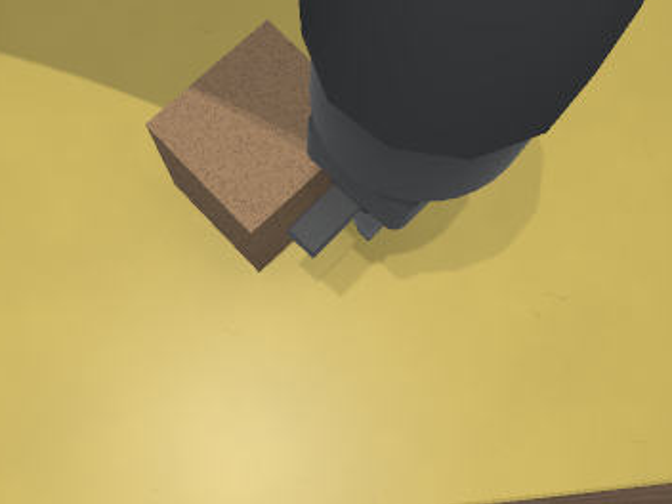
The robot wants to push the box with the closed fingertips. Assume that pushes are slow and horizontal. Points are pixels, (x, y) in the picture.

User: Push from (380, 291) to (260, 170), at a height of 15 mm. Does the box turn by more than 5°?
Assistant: No.
